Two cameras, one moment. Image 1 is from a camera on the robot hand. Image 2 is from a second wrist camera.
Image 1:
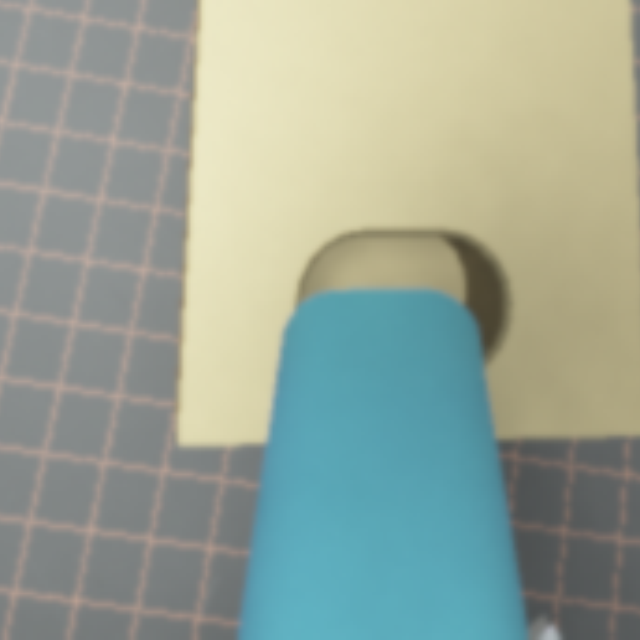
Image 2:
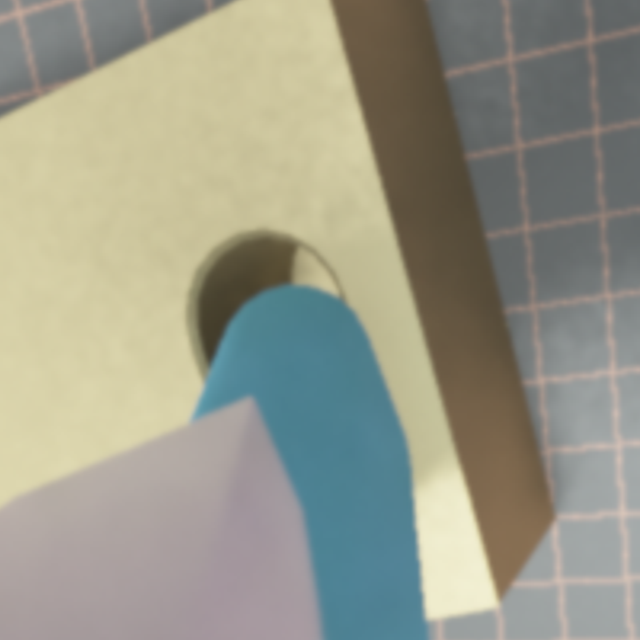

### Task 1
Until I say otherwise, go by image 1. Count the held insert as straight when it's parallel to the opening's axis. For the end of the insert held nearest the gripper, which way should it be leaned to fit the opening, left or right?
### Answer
right

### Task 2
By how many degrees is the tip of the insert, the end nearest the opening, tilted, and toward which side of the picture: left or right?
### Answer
8° to the right

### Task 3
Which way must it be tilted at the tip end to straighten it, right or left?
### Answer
left

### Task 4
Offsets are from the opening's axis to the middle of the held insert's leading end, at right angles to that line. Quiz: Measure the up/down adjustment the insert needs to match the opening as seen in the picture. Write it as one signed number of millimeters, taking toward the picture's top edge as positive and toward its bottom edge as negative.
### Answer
+5.5 mm

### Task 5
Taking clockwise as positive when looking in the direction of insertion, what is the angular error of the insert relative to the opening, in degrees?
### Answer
-3°

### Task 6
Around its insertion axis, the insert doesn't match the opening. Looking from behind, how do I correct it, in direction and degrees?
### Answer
Clockwise by 3°

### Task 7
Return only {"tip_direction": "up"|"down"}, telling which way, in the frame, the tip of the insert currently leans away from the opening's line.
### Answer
{"tip_direction": "up"}

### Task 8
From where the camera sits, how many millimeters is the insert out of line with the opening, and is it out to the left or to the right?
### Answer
4.7 mm, to the left

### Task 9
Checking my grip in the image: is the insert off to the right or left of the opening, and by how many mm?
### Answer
Left, 4.7 mm
